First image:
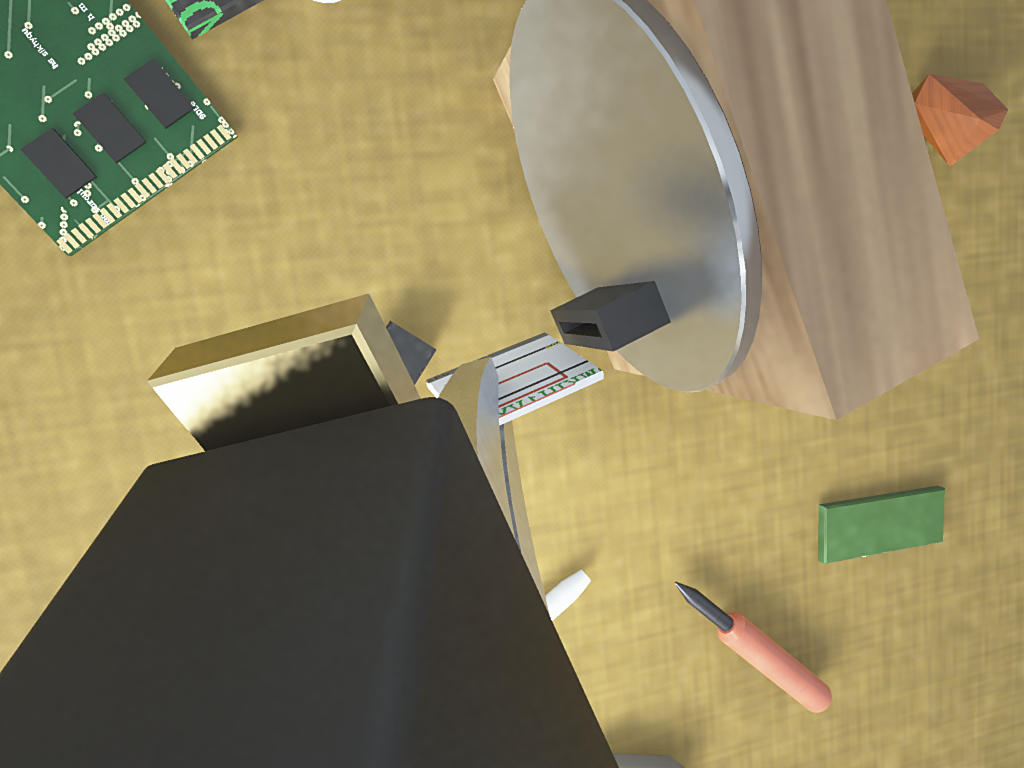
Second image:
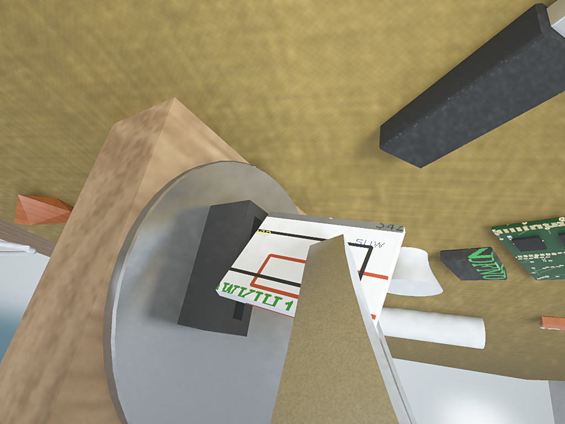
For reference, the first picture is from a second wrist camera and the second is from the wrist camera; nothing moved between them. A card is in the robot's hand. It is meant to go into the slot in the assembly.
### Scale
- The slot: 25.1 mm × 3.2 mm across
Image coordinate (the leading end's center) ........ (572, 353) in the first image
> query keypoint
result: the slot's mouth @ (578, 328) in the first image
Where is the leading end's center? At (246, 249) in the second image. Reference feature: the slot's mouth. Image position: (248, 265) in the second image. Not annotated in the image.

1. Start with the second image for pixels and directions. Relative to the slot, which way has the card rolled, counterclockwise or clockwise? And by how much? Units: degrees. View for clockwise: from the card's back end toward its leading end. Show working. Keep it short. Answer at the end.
Across its leading end, its midline runs from (216, 292) to (271, 214)
Matched to the slot, that would run from (228, 301) to (263, 202)
So it's rolled about 23° clockwise
Answer: Clockwise, 23°
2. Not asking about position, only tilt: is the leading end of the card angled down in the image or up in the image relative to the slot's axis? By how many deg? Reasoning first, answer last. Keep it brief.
Leading end at (246, 249)
30 mm back along its center line: (378, 275)
If it were straight, that would be at (377, 243)
The difference has a component of 31.2 px down in the image
At about 5.68 px/mm, that's 31.2 / 5.68 = 5.5 mm
Its back end leans asin(5.5 / 30) = 11° that way, so its leading end points up in the image
Answer: Up, 11°
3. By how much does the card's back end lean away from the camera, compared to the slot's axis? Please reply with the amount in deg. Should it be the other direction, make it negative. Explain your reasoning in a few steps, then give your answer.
If it were straight, the card would be seen about 51° from end-on
It's seen about 53° from end-on
Its back end leans 53 - 51 = 2° away from the camera, so its leading end points towards the camera
Answer: 2
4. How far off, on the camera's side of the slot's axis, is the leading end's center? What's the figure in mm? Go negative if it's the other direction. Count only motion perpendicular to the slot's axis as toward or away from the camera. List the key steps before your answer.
The second image: leading end at (246, 249), slot at (248, 265)
The first image: leading end at (572, 353), slot at (578, 328)
Let g be the gap along the axis, d the offset away from the second image's camera, and s the offset downward in the second image
s ≈ -3.8 mm
In the second image it looks -0.4 mm out along the axis: 0.77 g + 0.63 d + 0.02 s = -0.4
In the first image it looks 4.5 mm across the axis (down is positive): -0.99 d - 0.16 s = 4.5
Solving: g = 2.8 mm, d = -3.9 mm
Answer: 3.9
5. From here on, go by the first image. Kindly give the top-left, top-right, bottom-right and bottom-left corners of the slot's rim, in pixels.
(558, 321), (596, 323), (602, 337), (563, 333)
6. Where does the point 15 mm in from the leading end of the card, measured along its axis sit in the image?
(516, 377)
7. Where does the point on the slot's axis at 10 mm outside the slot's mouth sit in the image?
(539, 348)
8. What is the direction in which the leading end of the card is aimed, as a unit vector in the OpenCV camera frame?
[0.87, -0.37, 0.33]
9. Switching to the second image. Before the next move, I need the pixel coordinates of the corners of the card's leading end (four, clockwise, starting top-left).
(270, 211), (272, 217), (218, 295), (214, 289)
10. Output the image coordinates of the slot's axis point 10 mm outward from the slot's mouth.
(283, 265)
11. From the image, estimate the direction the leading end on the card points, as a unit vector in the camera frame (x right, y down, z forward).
[-0.85, -0.09, 0.53]
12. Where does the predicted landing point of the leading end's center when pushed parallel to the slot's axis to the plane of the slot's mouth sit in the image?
(237, 249)
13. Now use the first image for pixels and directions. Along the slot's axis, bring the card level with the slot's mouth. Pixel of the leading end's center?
(583, 348)
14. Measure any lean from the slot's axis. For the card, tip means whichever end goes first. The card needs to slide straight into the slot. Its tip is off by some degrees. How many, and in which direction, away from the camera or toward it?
10 degrees, away from the camera.
